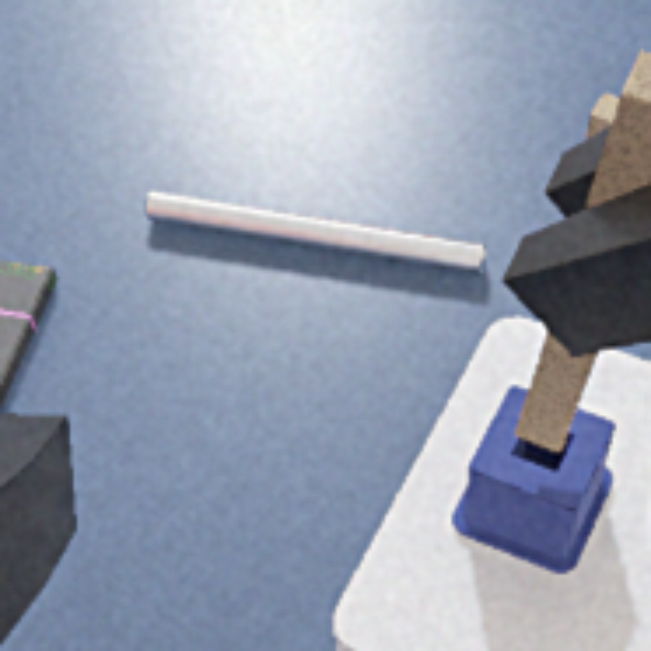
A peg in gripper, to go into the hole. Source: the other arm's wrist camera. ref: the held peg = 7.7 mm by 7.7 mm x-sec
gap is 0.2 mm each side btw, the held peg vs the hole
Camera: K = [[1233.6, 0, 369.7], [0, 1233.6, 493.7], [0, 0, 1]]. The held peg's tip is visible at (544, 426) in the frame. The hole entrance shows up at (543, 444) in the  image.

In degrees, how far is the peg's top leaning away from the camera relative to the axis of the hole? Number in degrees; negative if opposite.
-1

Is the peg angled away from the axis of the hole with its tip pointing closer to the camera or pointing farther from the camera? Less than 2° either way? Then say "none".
none

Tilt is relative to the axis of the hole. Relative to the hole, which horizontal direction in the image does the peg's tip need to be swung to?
Right

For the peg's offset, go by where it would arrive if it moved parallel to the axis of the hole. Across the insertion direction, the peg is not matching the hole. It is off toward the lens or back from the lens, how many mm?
Toward the lens, 1 mm.

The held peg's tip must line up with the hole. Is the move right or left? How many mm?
0 mm

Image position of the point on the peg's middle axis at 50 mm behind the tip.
(619, 211)

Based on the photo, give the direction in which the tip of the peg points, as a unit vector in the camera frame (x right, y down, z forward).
[-0.06, 0.48, 0.88]

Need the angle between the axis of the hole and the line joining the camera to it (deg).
34°

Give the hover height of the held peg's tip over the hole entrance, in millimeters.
7 mm

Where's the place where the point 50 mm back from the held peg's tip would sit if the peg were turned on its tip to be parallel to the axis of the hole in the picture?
(584, 198)

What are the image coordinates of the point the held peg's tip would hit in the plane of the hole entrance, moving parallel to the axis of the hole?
(540, 449)
